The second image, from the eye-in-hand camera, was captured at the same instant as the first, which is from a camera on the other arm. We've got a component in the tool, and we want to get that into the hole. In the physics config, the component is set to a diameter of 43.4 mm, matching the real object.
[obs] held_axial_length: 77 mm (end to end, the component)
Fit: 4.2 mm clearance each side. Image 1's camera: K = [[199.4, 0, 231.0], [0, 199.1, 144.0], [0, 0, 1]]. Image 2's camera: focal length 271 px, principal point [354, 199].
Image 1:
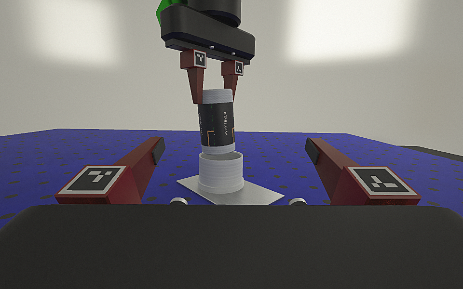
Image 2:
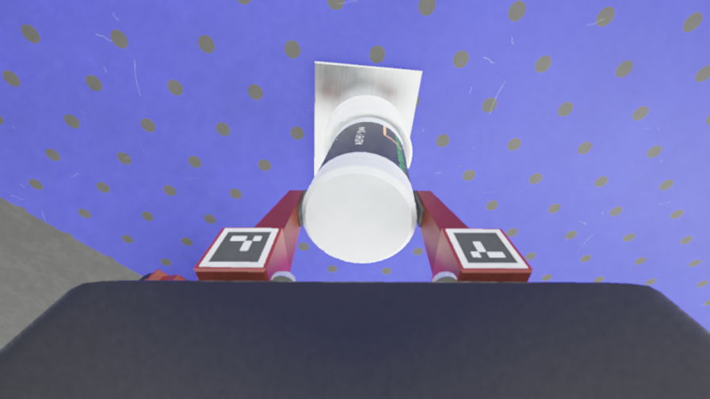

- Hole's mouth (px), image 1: [220, 154]
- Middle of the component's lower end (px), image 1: [218, 150]
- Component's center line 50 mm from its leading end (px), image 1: [215, 112]
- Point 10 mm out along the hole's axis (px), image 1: [221, 147]
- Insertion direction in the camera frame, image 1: [-0.02, 0.98, 0.19]
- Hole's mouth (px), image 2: [367, 156]
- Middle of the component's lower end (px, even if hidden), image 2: [367, 152]
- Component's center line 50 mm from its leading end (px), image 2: [362, 189]
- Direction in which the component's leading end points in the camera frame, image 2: [0.09, -0.49, 0.87]
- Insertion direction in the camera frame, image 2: [0.00, -0.50, 0.86]
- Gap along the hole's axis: 4.5 mm
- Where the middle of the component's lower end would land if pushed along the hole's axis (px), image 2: [367, 150]
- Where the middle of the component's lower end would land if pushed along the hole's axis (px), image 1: [218, 154]
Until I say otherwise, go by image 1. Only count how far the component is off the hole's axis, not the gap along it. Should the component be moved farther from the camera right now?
No
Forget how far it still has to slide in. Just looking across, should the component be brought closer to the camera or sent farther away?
closer
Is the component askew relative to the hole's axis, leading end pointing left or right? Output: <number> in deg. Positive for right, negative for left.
4.3
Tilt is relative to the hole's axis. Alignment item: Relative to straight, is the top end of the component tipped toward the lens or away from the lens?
The top end is tipped 2.7° toward the lens.
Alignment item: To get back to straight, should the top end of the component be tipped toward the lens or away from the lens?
The top end should be tipped 2.7° away from the lens.
